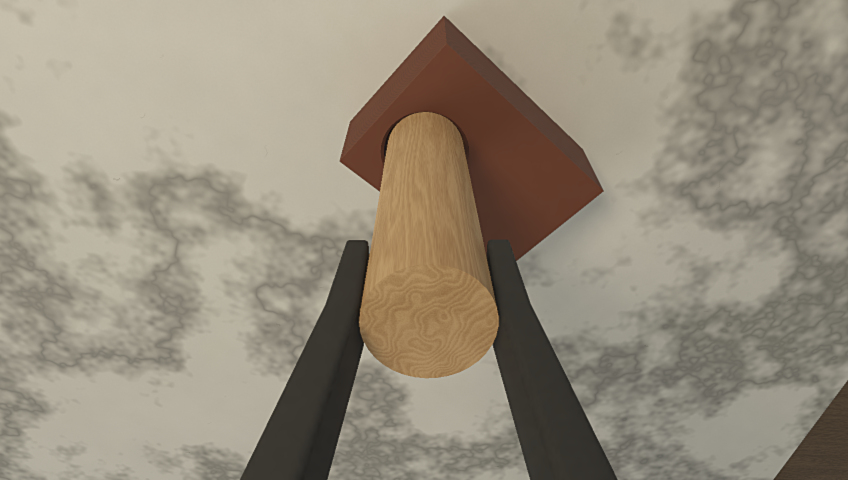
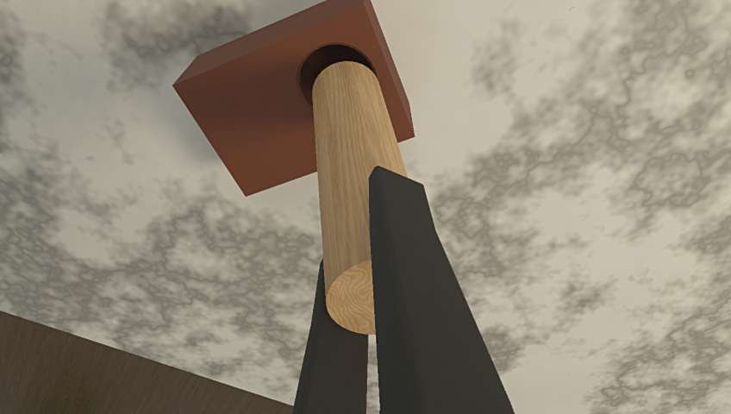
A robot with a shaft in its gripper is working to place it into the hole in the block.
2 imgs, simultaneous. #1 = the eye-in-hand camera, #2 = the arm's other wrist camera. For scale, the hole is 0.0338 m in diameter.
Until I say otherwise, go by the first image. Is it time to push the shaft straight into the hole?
No. Tilt the shaft's tail end 8° away from the camera, pivoting on its leading end. Shift the shaft 5.1 mm away from the camera. Then push it straight in.
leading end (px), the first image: (425, 149)
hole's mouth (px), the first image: (425, 153)
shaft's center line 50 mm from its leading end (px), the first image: (426, 200)
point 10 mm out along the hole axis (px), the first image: (424, 165)
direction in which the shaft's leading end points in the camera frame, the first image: [-0.02, -0.46, 0.89]
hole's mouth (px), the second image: (337, 83)
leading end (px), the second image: (346, 94)
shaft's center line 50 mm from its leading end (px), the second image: (358, 156)
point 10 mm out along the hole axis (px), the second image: (335, 91)
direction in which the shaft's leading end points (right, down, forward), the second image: [-0.12, -0.63, 0.77]
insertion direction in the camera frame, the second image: [-0.01, -0.58, 0.82]
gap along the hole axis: 6.6 mm
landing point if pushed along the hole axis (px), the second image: (347, 88)
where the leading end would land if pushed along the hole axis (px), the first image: (425, 142)
